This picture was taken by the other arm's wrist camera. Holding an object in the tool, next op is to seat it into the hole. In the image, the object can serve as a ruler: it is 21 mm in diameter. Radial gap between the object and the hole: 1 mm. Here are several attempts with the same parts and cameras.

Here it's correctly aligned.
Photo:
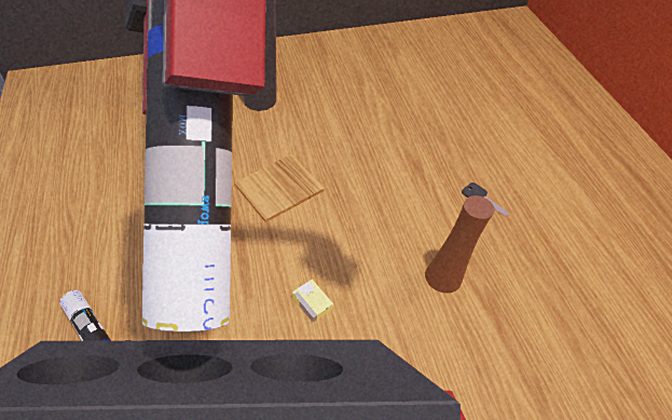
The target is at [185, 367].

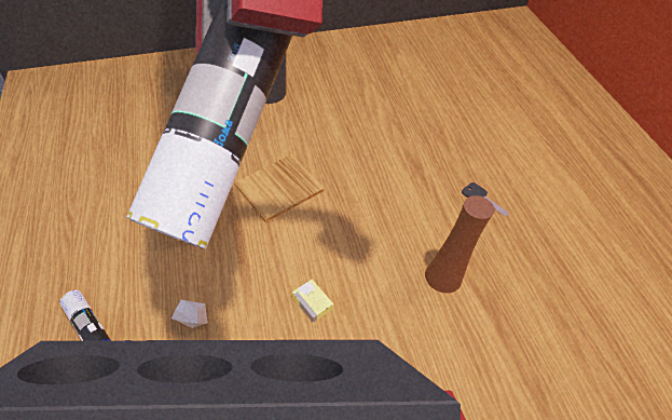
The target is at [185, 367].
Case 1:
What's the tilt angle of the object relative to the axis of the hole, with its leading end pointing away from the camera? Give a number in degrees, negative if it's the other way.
-3
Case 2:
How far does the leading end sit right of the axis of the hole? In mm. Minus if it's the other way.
-5.3
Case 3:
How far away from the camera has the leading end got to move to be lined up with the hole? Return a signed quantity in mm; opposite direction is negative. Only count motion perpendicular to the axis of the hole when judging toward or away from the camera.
-3.4

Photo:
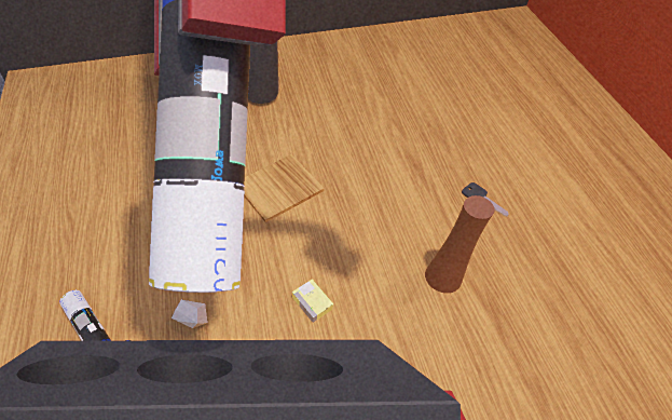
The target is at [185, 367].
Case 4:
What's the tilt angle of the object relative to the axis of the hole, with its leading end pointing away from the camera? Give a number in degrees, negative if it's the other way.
0
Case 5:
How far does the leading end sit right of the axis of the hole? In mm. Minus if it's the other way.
1.9
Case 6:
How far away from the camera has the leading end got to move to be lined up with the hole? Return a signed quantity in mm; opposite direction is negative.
5.9

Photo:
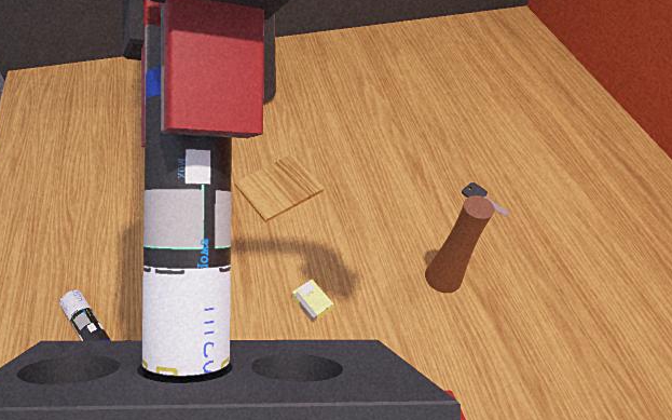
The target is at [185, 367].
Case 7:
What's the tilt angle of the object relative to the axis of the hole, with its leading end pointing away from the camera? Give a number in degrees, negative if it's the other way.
0
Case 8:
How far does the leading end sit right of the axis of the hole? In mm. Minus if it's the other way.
0.2
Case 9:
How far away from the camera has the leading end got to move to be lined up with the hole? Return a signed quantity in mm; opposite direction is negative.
-0.1

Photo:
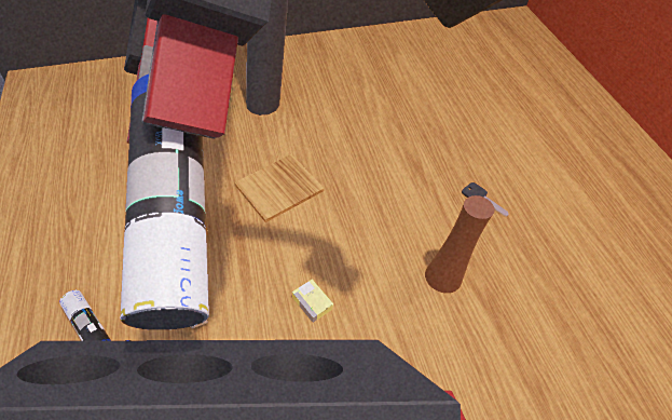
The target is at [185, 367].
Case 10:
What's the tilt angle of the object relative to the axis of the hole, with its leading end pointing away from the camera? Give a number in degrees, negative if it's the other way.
-27
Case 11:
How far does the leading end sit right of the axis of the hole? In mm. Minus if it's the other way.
-5.0
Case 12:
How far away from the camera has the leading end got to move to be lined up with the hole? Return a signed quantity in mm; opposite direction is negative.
0.0

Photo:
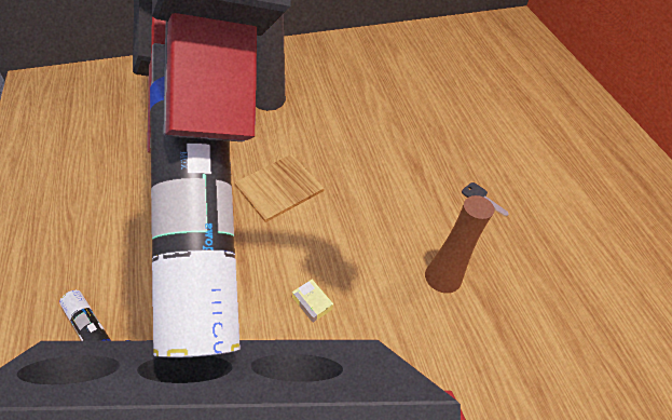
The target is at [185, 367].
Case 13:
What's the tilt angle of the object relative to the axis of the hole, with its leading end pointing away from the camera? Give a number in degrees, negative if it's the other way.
-11
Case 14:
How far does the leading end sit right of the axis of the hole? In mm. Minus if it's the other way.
2.8
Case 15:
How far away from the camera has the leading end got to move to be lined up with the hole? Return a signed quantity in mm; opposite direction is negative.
-0.7

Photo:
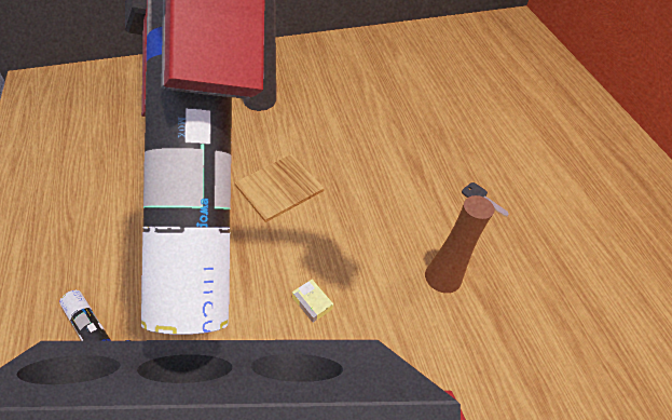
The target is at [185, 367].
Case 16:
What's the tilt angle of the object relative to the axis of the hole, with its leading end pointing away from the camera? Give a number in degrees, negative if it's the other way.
0
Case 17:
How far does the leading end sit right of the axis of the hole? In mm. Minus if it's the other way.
-0.2
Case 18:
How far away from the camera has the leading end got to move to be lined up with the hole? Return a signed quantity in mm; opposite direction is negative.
0.0

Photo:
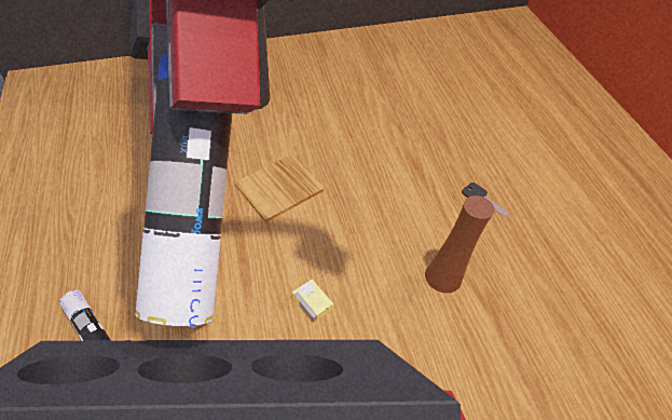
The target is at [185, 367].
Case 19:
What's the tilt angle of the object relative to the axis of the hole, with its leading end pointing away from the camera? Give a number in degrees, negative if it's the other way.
2
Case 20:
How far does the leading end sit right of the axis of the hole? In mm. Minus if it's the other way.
-3.0
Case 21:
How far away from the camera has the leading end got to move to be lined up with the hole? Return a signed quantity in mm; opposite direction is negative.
-15.8
